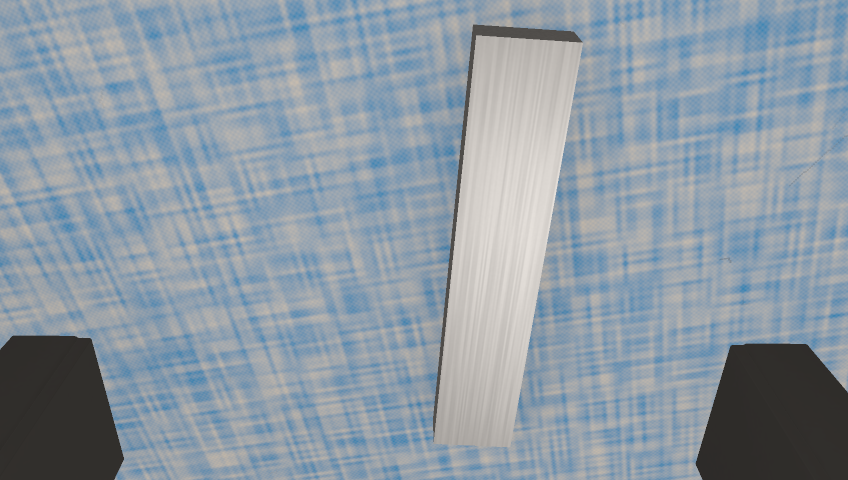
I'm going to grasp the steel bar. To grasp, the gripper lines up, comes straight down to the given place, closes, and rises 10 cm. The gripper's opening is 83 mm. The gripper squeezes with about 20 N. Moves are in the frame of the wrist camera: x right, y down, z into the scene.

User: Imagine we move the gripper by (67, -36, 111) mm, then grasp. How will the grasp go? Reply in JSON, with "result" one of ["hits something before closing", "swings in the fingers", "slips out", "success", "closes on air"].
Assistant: {"result": "hits something before closing"}

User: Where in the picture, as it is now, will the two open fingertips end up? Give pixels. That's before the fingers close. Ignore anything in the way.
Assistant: (505, 192) and (782, 196)
